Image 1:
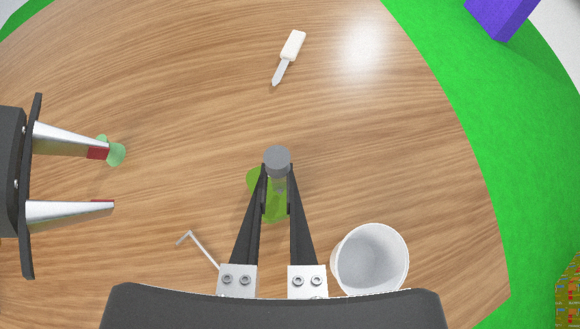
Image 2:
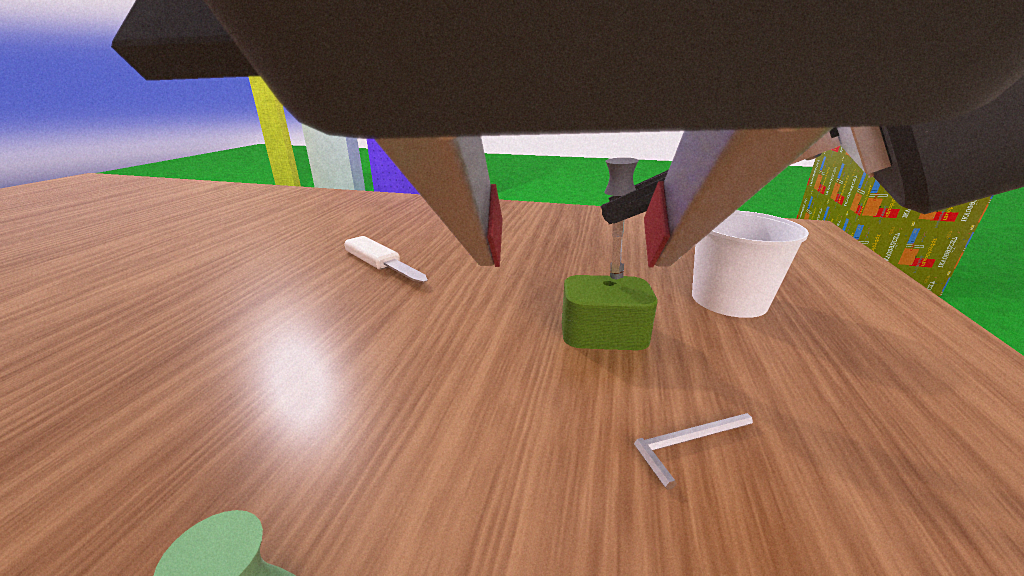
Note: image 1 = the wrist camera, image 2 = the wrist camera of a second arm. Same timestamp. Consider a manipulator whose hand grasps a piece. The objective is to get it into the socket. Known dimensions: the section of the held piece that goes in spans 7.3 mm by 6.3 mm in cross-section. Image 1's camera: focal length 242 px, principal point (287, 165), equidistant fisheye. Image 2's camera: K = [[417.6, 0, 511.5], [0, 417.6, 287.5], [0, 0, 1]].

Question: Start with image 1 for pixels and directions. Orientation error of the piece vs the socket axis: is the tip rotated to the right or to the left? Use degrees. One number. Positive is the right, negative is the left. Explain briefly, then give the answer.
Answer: Tip at (279, 189)
50 mm back along its center line: (277, 166)
If it were straight, that would be at (281, 170)
The difference has a component of 3.4 px to the left
At about 1.57 px/mm, that's 3.4 / 1.57 = 2.2 mm
Its upper end leans asin(2.2 / 50) = 3° that way, so its tip points to the right
Final answer: 3
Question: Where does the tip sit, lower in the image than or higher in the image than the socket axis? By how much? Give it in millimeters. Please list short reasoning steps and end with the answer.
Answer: Tip at (279, 189), socket at (279, 187)
Gap along the axis ≈ 4.8 mm
Pushed straight in, it lands at (279, 191)
Its miss has a component of 4.0 px toward the bottom of the picture
Scale that way ≈ 1.13 px/mm
Offset = 4.0 / 1.13 = 3.5 mm
Final answer: Lower, 3.5 mm
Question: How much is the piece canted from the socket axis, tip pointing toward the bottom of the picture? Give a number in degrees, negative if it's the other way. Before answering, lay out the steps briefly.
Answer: Tip at (279, 189)
50 mm back along its center line: (277, 166)
If it were straight, that would be at (281, 170)
The difference has a component of 4.0 px toward the top of the picture
At about 1.48 px/mm, that's 4.0 / 1.48 = 2.7 mm
Its upper end leans asin(2.7 / 50) = 3° that way, so its tip points toward the bottom of the picture
Final answer: 3
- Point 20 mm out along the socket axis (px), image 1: (280, 180)
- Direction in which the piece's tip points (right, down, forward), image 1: [0.00, 0.39, 0.92]
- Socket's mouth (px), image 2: (608, 283)
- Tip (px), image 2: (615, 276)
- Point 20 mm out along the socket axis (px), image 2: (612, 250)
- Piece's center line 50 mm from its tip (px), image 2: (620, 188)
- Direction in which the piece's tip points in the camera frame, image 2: [0.07, 0.89, 0.46]
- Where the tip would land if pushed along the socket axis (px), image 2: (614, 284)
